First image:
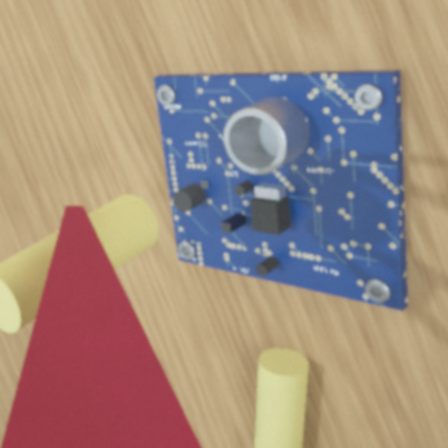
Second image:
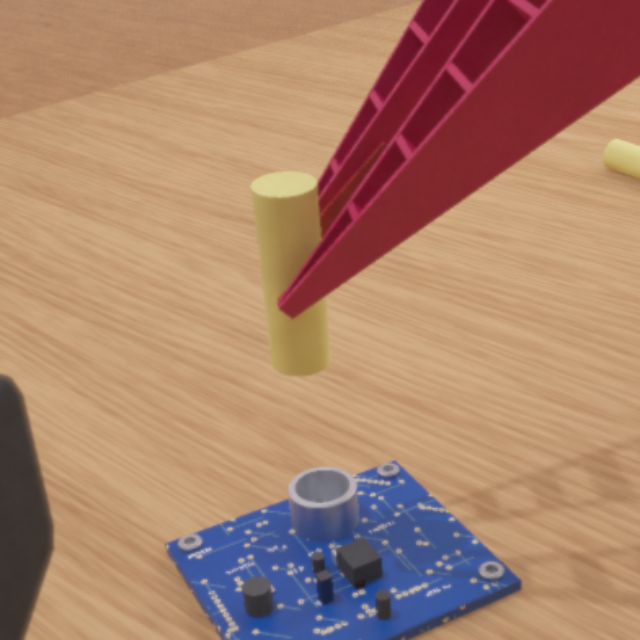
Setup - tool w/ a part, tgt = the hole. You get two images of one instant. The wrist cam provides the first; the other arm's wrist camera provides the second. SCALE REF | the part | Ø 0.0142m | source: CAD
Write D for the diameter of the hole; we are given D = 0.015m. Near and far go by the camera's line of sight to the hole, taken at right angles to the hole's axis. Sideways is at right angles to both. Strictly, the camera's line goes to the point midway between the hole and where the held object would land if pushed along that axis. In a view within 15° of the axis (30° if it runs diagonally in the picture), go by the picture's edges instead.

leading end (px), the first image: [135, 221]
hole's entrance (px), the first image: [252, 142]
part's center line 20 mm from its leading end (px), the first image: [78, 255]
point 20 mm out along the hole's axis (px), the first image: [208, 166]
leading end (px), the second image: [301, 360]
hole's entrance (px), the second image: [322, 485]
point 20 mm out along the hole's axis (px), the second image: [316, 423]
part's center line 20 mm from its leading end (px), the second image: [293, 286]
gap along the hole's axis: 43 mm
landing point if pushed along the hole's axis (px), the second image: [315, 505]
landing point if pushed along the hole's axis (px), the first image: [238, 164]
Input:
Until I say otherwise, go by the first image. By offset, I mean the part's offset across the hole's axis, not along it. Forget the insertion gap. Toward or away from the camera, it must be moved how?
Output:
Toward the camera
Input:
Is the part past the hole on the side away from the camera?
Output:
Yes
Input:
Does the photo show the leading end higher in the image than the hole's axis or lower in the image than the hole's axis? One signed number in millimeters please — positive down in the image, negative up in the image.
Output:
3
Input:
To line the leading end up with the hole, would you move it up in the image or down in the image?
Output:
up
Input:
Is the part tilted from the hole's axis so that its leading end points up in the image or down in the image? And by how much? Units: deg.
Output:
1° up
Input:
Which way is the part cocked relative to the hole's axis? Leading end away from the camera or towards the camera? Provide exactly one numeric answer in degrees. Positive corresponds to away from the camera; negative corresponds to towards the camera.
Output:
-2
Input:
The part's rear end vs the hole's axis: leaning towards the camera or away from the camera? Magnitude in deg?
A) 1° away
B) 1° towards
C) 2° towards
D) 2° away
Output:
D
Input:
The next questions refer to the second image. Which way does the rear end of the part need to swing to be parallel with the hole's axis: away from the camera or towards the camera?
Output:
away
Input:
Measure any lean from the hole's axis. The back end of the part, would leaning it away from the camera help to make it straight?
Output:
Yes
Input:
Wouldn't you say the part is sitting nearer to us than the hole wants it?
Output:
Yes
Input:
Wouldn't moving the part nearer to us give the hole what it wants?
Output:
No
